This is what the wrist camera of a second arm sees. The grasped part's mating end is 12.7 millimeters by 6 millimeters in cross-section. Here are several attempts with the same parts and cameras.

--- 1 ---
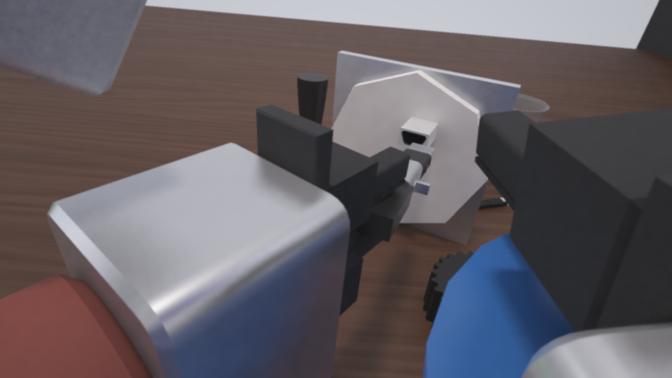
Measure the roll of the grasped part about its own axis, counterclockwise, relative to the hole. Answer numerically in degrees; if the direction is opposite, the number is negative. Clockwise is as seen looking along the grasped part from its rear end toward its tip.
0
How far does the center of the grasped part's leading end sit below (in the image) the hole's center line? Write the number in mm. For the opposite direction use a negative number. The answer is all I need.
0.5
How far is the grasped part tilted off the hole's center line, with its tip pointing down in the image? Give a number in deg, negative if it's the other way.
6
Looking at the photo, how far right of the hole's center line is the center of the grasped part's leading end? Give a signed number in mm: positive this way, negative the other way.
9.0
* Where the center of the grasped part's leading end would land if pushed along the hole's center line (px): (427, 143)

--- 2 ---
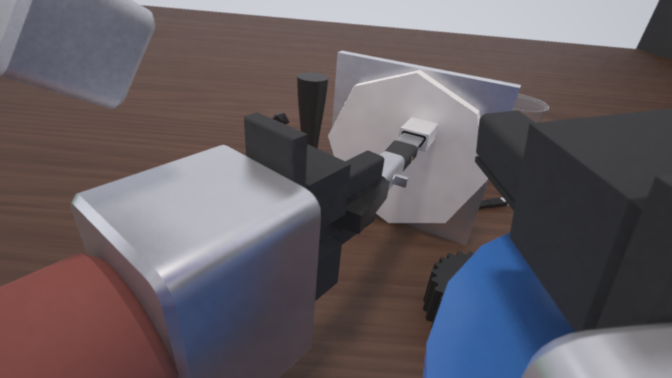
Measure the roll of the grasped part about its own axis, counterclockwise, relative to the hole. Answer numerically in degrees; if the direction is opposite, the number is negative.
0
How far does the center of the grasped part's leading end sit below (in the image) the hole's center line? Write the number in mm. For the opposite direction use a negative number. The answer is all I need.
0.0
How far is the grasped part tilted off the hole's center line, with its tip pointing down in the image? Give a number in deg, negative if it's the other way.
0
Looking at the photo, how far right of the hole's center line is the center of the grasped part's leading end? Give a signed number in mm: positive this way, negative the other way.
0.0
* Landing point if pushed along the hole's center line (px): (412, 139)

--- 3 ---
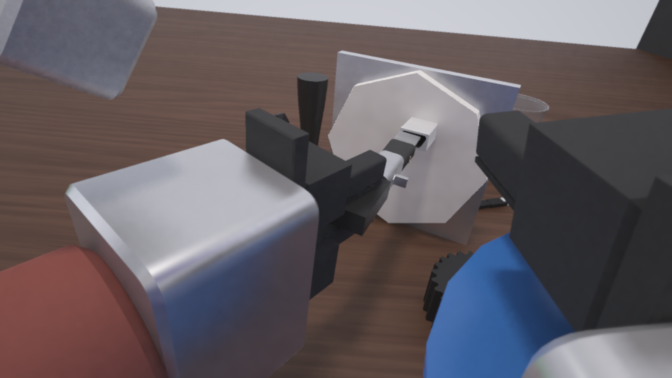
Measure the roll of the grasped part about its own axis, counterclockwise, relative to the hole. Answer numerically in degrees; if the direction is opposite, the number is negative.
-3
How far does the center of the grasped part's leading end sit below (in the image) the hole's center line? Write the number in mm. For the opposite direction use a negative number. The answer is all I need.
-1.1
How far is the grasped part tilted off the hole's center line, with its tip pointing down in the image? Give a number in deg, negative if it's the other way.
0
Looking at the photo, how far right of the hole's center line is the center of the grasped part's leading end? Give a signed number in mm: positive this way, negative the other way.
-1.7
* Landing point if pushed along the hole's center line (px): (410, 137)

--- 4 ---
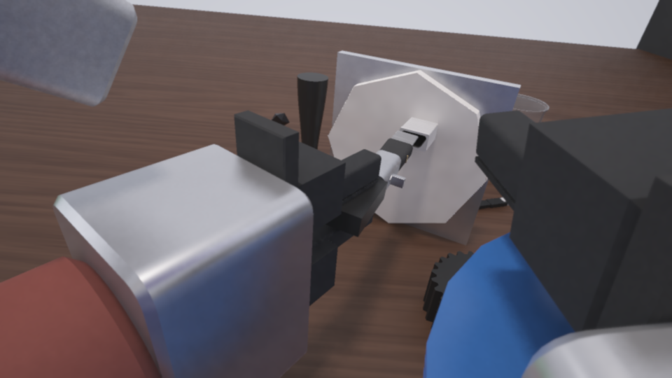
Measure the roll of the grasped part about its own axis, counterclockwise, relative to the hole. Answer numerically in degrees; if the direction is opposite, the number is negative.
-3
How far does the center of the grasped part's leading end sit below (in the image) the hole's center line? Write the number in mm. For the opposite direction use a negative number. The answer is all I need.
-2.0
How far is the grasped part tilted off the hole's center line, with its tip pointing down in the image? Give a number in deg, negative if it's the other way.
0
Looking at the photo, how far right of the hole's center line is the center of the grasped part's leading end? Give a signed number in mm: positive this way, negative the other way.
-2.7
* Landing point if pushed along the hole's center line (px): (408, 135)

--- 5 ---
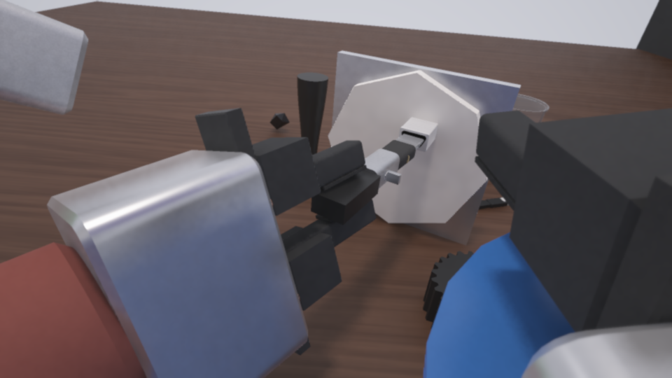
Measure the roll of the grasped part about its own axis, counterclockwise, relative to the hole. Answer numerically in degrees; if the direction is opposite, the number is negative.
1
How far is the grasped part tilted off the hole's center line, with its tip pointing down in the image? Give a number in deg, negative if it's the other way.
3
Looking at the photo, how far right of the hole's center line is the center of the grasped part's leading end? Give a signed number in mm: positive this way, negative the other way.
0.7
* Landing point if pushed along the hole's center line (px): (414, 139)

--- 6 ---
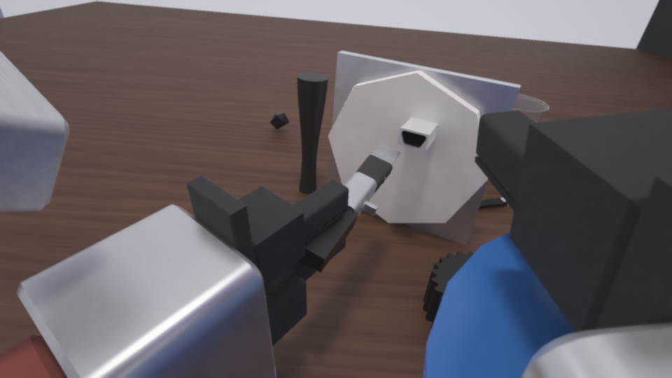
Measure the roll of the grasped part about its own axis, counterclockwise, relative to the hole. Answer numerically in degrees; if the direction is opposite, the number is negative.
-11
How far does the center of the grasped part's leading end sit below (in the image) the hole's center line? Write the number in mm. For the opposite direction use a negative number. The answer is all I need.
4.7
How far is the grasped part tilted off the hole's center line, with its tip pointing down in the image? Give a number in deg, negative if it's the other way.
-6
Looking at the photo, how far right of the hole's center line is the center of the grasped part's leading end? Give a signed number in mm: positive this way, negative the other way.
-9.4
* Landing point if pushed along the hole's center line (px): (396, 144)

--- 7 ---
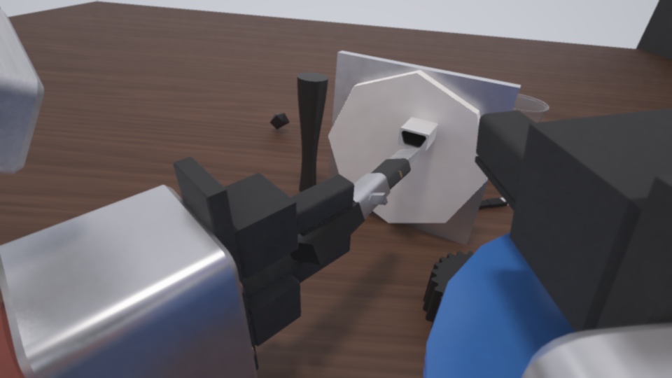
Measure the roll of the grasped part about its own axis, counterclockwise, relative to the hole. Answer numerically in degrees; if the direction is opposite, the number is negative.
24
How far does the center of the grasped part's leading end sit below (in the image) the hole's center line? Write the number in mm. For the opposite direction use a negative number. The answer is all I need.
0.5
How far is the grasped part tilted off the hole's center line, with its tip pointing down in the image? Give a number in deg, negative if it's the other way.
-5
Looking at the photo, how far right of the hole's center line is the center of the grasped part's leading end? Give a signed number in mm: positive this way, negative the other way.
4.6
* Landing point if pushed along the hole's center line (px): (420, 142)

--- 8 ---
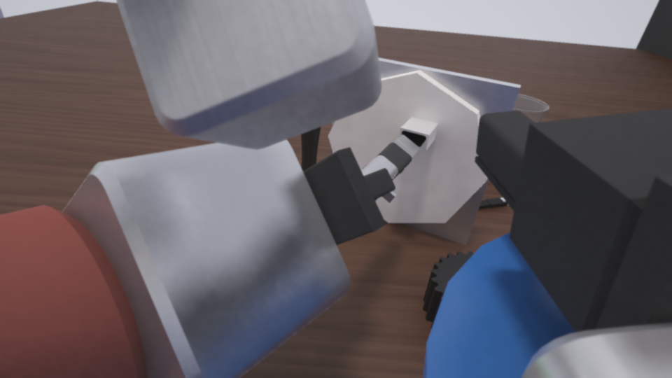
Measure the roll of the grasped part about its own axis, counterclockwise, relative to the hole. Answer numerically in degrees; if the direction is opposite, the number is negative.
-25
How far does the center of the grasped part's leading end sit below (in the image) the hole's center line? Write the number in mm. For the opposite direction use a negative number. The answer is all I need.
-0.1
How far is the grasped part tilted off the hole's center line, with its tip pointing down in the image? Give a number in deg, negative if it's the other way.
0
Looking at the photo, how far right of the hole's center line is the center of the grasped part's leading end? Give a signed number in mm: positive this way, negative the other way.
0.2
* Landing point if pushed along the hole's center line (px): (413, 139)
